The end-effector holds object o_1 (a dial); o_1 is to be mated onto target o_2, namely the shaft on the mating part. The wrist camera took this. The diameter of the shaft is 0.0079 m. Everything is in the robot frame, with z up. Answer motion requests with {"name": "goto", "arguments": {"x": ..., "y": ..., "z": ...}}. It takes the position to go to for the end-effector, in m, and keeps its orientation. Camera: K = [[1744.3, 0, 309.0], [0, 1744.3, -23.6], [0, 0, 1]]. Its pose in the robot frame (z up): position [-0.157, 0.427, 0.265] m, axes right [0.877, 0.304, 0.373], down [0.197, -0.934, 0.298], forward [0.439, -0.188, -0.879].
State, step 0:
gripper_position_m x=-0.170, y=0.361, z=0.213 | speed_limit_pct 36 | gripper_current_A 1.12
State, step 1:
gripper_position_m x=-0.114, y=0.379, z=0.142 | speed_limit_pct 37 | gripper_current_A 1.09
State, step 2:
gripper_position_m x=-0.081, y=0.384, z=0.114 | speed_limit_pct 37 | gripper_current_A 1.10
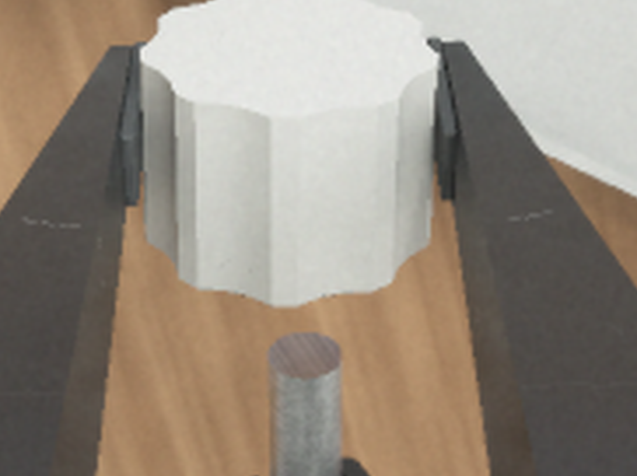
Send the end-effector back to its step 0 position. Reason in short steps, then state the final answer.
Now at x=-0.081, y=0.384, z=0.114
Move by x=-0.089, y=-0.023, z=0.099
x: -0.081 - 0.089 = -0.170
y: 0.384 - 0.023 = 0.361
z: 0.114 + 0.099 = 0.213
Answer: {"name": "goto", "arguments": {"x": -0.170, "y": 0.361, "z": 0.213}}
